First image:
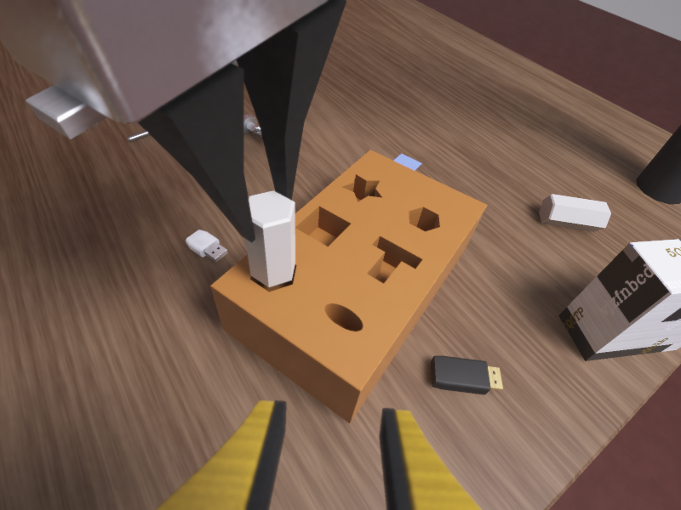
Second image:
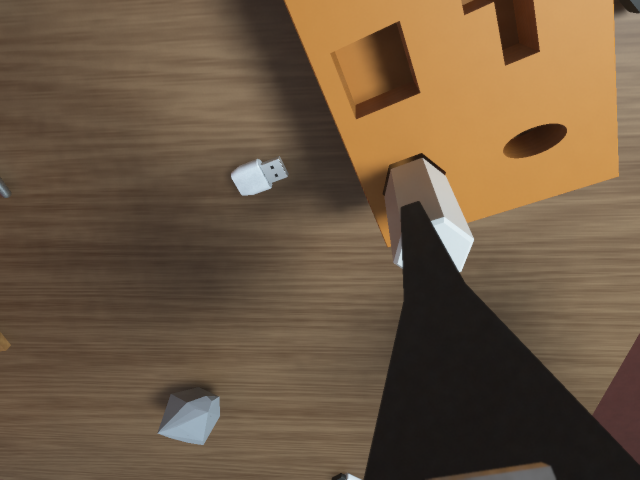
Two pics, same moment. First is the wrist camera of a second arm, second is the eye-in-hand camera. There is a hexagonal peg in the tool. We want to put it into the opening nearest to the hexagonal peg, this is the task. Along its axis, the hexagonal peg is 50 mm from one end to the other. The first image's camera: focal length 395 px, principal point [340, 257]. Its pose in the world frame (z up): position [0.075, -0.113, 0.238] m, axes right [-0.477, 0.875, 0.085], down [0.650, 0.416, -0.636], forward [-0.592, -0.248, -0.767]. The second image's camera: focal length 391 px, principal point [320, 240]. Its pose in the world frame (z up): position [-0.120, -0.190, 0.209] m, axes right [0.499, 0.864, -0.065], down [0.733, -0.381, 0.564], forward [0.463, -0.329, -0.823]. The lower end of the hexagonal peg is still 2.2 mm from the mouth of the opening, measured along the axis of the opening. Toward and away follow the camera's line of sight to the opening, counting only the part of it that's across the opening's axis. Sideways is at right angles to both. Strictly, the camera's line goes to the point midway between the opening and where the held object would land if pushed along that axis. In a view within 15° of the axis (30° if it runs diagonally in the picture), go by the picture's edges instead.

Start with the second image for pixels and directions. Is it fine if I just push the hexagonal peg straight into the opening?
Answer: Yes. It's lined up and straight, so slide it straight in.
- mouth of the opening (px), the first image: [273, 272]
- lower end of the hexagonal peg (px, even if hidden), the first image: [273, 269]
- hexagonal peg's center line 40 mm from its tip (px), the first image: [269, 221]
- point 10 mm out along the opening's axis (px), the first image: [273, 261]
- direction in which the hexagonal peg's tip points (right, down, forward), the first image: [-0.08, 0.64, 0.76]
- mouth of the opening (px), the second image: [413, 183]
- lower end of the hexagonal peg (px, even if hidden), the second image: [414, 185]
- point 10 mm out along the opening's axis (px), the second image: [416, 194]
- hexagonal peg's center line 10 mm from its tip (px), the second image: [417, 196]
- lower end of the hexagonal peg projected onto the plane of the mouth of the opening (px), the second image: [413, 183]
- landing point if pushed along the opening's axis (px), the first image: [273, 272]
